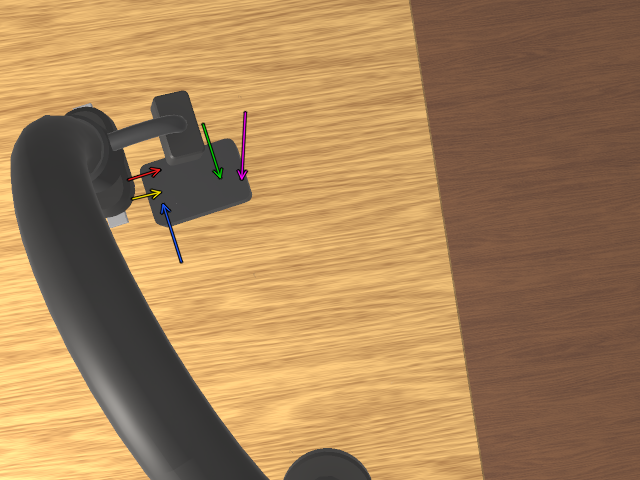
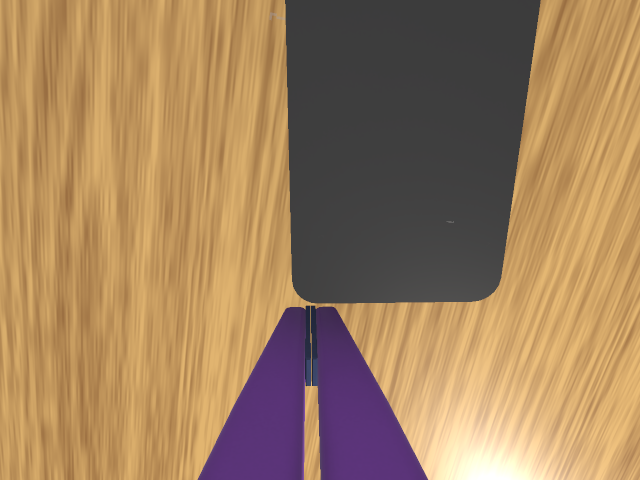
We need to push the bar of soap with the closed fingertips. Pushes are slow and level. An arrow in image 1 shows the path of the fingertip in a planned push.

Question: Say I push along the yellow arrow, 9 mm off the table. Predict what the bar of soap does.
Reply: It slides along with almost no turn.
